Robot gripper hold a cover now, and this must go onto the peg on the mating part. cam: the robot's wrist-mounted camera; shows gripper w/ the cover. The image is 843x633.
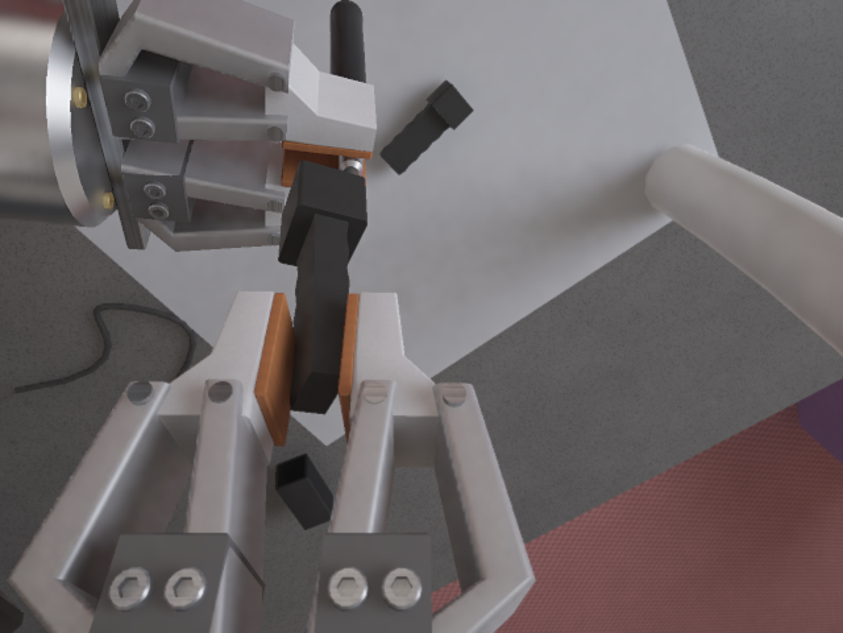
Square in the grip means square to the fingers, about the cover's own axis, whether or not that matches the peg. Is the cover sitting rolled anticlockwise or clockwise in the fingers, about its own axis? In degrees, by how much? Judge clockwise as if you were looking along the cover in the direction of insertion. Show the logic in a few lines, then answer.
Across its leading end, its midline runs from (290, 189) to (353, 206)
Square in the fingers, that would run from (289, 199) to (355, 196)
So it's rolled about 23° clockwise
So: 23 degrees clockwise

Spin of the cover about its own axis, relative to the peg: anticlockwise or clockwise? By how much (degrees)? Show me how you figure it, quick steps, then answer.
Across its leading end, its midline runs from (290, 189) to (353, 206)
Matched to the peg, that would run from (289, 196) to (355, 199)
So it's rolled about 15° clockwise
So: 15 degrees clockwise

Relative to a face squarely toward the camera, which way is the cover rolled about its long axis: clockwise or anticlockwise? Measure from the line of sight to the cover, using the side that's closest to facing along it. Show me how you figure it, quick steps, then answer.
Across its leading end, its midline runs from (290, 189) to (353, 206)
Square to the camera, that would run from (289, 196) to (355, 199)
So it's rolled about 15° clockwise
So: Clockwise

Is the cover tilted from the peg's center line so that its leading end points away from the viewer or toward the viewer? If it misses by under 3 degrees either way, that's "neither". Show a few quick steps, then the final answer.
If it were straight, the cover would be seen about 40° from end-on
It's seen about 42° from end-on
Its tail end leans 42 - 40 = 2° away from the viewer, so its leading end points toward the viewer
So: neither

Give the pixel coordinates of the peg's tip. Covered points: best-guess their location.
(350, 178)

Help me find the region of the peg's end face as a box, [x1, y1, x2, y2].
[342, 166, 359, 189]

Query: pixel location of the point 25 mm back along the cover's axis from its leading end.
(321, 262)

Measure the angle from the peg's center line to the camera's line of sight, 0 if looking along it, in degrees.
38

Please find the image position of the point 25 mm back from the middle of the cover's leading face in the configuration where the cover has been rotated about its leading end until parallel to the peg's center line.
(321, 260)

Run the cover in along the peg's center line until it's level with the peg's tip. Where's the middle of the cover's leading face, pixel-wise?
(323, 177)
